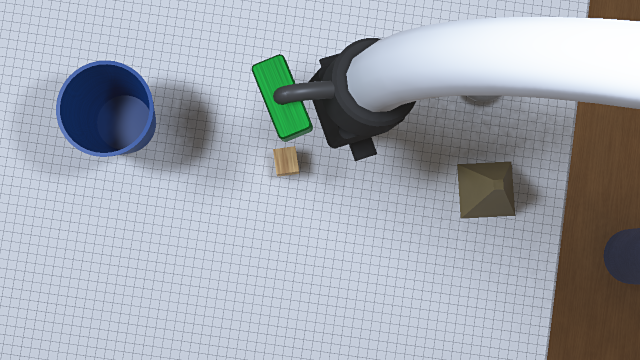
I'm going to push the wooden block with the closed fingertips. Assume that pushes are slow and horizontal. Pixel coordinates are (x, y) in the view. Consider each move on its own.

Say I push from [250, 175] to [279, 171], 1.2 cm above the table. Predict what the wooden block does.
It slides, and turns counterclockwise by about 15° (seen from above).

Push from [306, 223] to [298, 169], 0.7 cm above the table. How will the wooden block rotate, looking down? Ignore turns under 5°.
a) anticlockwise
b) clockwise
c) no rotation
a

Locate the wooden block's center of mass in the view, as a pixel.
[286, 161]

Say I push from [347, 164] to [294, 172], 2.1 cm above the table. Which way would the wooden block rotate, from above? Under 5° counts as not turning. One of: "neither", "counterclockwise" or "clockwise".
clockwise
